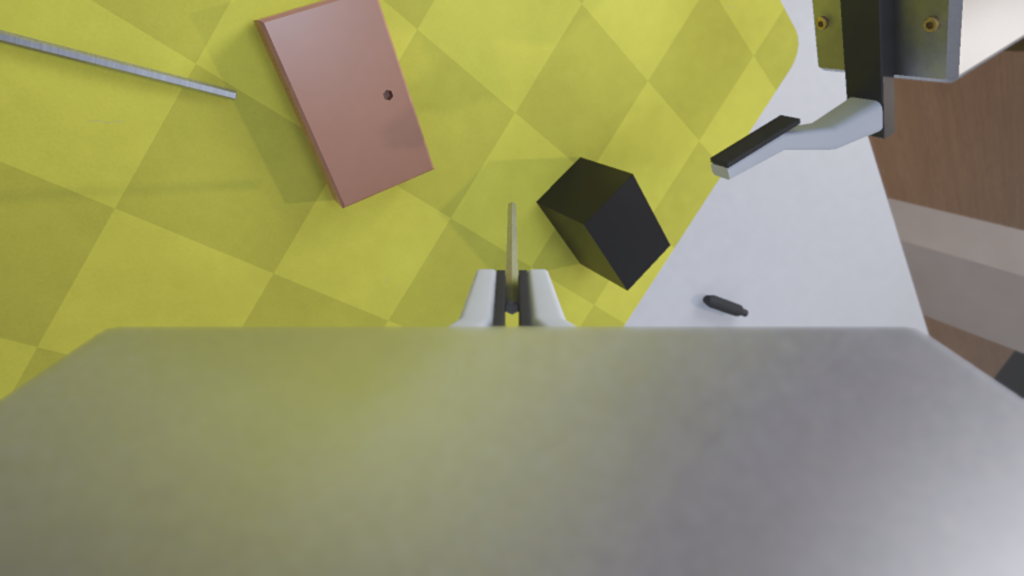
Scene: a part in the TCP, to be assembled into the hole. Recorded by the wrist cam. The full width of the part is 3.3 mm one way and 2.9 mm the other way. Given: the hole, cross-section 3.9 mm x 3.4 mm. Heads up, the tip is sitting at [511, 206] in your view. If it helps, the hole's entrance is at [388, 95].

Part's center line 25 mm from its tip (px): [511, 227]
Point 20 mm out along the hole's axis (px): [407, 101]
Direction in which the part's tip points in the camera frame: [0.00, -0.40, 0.92]
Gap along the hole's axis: 40 mm
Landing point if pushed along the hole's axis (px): [462, 180]

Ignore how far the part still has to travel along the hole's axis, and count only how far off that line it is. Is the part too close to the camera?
No.

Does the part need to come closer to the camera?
Yes.

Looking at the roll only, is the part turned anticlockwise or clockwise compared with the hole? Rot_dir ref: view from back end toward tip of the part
Clockwise

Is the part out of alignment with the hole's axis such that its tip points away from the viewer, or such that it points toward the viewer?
Away
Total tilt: 30 deg
